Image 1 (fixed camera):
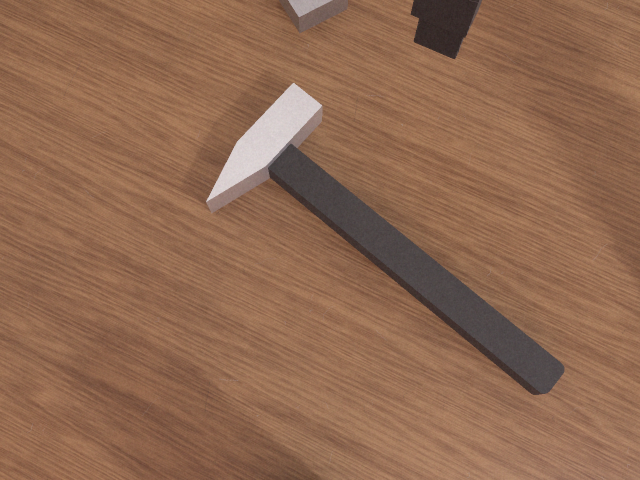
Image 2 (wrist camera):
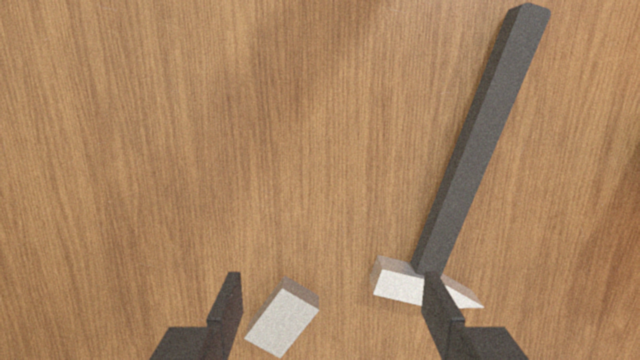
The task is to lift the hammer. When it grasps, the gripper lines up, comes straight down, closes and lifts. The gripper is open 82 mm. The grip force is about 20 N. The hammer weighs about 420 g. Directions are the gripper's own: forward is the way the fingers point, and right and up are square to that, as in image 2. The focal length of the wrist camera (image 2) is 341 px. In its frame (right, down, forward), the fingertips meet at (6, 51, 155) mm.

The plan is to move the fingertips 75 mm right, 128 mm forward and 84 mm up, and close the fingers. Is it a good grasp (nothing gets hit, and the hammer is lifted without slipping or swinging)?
No

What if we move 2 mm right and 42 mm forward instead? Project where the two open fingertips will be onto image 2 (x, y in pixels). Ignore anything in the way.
(262, 248) and (404, 248)

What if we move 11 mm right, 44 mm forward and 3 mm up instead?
(278, 241) and (420, 241)

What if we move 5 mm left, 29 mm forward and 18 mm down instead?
(247, 289) and (395, 289)

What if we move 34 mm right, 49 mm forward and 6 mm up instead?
(317, 233) and (456, 233)

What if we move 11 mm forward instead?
(247, 278) and (415, 278)

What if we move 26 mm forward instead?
(253, 262) and (408, 262)

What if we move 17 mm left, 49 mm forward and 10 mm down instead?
(232, 257) and (368, 257)

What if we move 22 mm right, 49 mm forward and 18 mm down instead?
(298, 269) and (432, 269)
